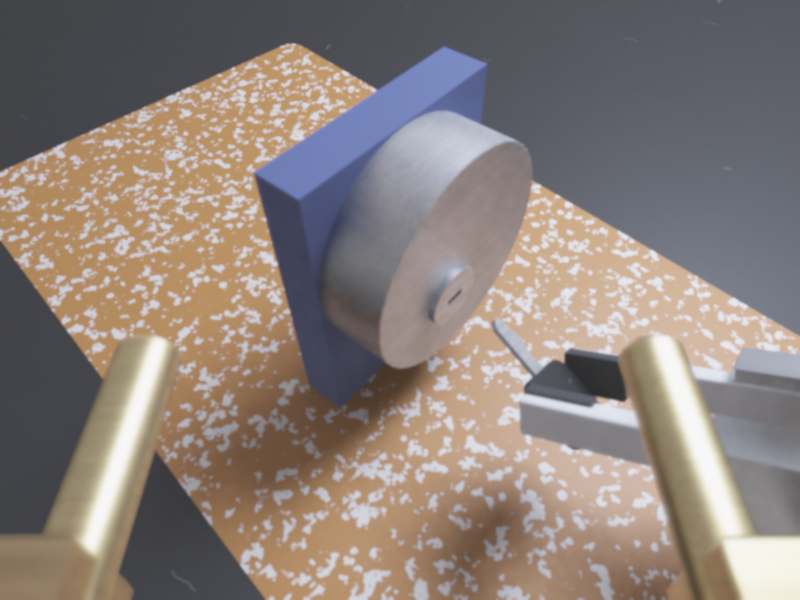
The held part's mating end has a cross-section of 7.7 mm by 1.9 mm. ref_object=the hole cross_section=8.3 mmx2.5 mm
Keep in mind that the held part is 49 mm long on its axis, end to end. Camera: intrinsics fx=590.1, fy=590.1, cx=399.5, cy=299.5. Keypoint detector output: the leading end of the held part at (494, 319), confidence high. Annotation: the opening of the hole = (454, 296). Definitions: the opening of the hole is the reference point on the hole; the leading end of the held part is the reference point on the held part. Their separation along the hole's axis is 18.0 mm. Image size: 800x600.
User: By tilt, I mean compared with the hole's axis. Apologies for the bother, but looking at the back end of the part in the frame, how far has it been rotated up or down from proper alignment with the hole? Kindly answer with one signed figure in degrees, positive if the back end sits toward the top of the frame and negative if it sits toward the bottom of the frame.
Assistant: -18°
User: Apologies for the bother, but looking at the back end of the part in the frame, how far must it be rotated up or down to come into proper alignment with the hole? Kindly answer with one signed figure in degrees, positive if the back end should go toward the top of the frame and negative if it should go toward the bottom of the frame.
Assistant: +18°
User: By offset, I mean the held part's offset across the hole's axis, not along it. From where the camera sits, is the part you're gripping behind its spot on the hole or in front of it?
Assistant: In front
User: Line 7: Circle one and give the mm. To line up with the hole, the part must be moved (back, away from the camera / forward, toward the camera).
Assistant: Back, away from the camera, 4 mm
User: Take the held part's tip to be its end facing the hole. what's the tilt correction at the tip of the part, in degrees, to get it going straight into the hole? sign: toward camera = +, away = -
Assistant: -11°
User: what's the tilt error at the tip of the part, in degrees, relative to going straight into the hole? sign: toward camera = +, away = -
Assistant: +11°
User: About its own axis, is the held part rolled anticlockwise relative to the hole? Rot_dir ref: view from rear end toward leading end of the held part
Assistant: no
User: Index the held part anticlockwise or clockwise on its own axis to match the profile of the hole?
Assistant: anticlockwise
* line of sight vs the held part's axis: 86°
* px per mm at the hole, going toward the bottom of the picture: 2.8
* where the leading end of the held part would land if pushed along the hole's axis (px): (452, 294)
